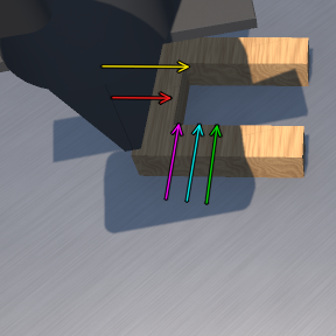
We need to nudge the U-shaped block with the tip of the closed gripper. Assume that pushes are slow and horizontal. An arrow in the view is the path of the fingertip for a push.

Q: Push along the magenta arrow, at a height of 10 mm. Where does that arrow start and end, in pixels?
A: From [166, 199] to [178, 124]

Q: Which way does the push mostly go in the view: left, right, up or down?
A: up

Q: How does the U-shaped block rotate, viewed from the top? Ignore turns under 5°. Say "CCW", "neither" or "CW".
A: CW
